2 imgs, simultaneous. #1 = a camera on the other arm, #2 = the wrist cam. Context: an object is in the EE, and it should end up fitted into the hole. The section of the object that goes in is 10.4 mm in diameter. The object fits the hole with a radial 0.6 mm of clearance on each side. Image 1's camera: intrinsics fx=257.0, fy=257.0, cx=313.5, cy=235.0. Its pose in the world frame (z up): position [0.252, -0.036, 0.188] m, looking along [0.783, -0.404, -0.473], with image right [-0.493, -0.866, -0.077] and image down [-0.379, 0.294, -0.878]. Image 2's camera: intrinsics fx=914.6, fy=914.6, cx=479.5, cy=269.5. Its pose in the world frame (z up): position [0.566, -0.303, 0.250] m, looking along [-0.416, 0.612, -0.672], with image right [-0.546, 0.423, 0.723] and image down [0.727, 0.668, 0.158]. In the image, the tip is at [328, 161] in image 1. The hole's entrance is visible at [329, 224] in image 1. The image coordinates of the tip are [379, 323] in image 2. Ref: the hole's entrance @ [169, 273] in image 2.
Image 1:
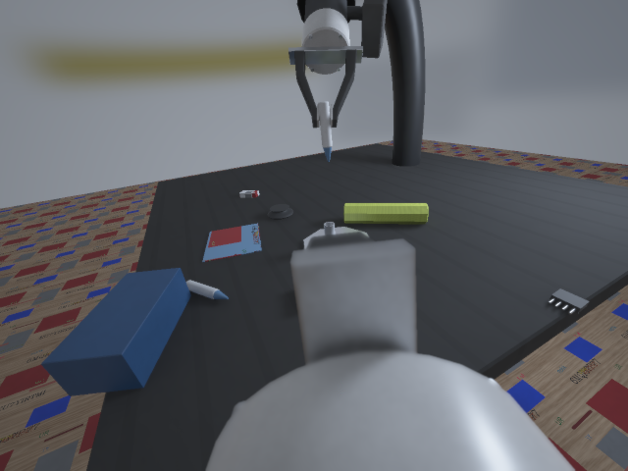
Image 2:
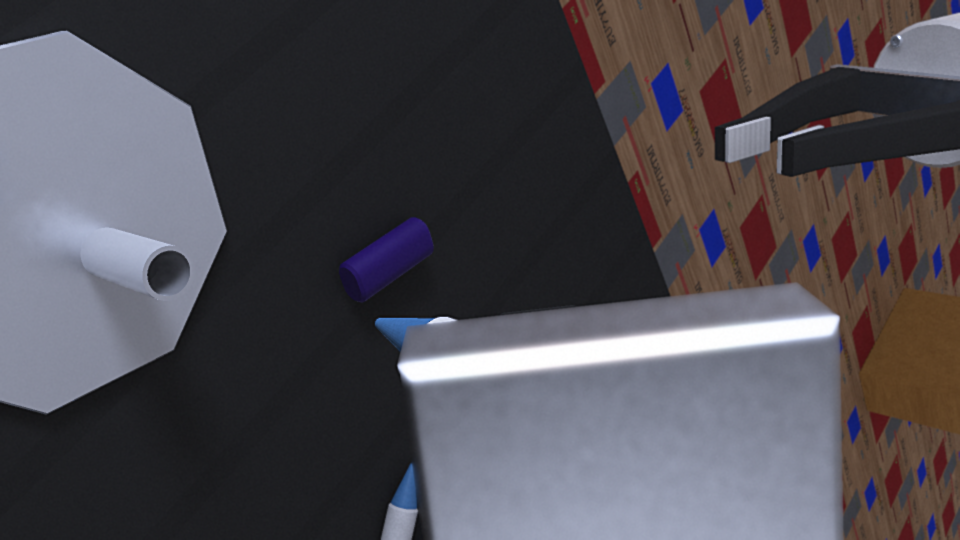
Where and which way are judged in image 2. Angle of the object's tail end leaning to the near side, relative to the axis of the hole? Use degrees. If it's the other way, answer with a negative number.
2

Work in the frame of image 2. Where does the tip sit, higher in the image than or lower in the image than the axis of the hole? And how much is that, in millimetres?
3 mm higher

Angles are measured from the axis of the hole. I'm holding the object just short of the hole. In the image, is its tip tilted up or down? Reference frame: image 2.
Up

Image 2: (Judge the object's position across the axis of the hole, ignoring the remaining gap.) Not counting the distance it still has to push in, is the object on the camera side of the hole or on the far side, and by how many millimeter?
On the camera side, 1 mm.
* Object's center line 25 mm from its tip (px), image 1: [326, 139]
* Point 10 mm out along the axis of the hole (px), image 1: [328, 217]
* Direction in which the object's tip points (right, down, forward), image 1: [0.12, 0.90, 0.42]
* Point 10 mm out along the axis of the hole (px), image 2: [189, 279]
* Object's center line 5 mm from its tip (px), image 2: [395, 330]
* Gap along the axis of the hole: 81 mm
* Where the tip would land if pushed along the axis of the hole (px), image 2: [169, 259]
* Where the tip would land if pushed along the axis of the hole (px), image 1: [331, 224]
